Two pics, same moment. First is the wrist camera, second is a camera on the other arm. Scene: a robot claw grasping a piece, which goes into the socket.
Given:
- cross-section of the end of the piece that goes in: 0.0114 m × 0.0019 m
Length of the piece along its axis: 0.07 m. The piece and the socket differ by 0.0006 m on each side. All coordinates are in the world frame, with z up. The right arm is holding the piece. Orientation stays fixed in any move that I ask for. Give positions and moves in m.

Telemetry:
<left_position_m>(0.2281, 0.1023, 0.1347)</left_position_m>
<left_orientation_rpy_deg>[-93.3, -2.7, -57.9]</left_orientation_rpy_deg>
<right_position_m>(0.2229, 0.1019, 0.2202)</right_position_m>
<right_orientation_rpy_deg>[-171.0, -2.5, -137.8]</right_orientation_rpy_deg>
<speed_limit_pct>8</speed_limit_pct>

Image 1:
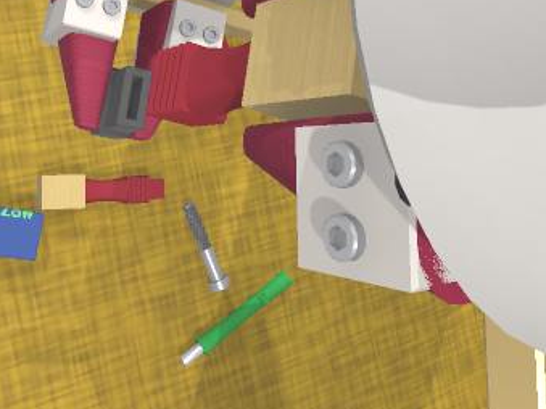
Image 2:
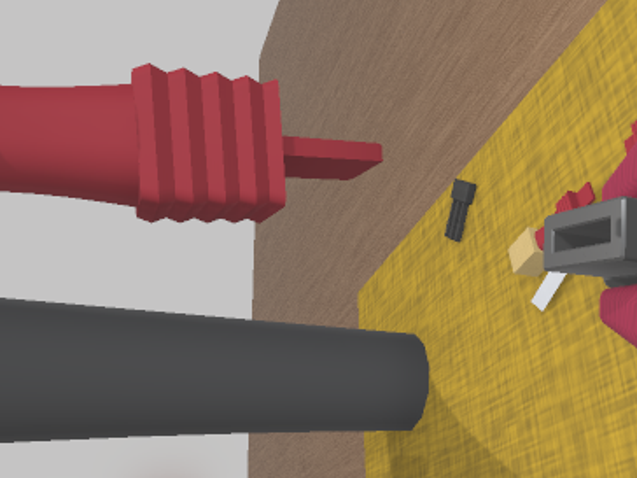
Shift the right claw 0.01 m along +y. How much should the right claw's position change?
(0.0000, 0.0100, 0.0000)

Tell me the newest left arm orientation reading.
[-93.3, -2.7, -57.9]
